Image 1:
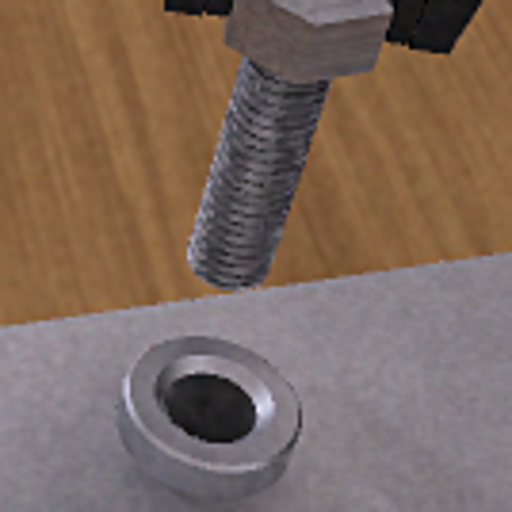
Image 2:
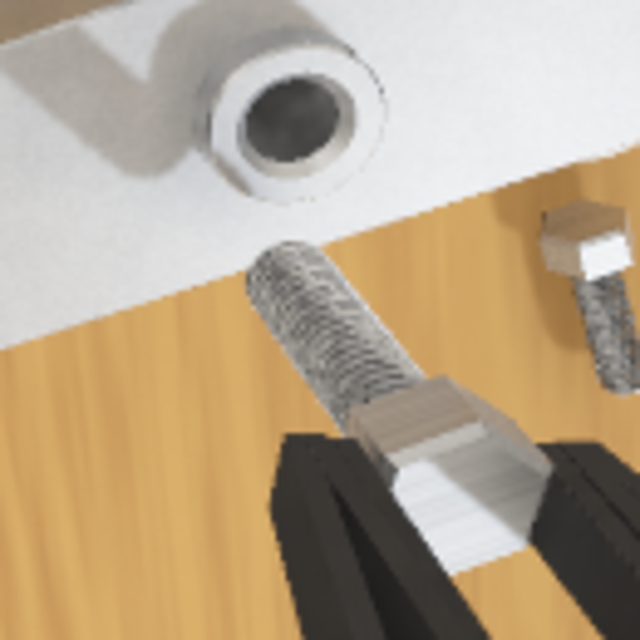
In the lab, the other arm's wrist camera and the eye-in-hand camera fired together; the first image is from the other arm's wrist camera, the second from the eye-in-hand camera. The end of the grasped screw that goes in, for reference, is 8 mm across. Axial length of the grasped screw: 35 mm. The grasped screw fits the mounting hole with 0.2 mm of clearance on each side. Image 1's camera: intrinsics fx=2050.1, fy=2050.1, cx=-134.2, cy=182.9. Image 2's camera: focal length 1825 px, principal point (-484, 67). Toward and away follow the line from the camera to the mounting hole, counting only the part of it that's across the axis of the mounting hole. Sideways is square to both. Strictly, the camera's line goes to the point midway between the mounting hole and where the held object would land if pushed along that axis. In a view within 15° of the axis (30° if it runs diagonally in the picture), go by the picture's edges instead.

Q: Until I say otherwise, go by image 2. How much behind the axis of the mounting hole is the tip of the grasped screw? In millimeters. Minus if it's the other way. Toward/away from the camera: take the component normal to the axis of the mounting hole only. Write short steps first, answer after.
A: Image 2: tip at (286, 276), mounting hole at (296, 126)
Image 1: tip at (227, 263), mounting hole at (213, 399)
Let g be the gap along the axis, d the offset away from image 2's camera, and s the offset to the right in image 2
s ≈ -8.8 mm
In image 2 it looks 10.2 mm out along the axis: 0.54 g + 0.84 d + 0.04 s = 10.2
In image 1 it looks -2.7 mm across the axis (right is positive): -0.82 d - 0.58 s = -2.7
Solving: g = 4.7 mm, d = 9.5 mm
Answer: 9.5
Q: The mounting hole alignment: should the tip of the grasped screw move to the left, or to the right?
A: right
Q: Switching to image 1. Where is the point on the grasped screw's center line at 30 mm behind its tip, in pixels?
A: (304, 10)
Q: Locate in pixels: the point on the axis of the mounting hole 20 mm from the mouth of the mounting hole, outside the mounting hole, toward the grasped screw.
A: (265, 239)
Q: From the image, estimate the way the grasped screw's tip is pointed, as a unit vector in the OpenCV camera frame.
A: [-0.09, 0.72, 0.68]
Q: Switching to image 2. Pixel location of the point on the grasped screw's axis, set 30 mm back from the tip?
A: (432, 469)
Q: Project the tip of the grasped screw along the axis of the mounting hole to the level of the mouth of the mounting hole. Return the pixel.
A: (268, 251)
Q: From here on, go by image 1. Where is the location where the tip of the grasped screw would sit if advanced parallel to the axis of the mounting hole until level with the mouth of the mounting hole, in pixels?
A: (216, 298)
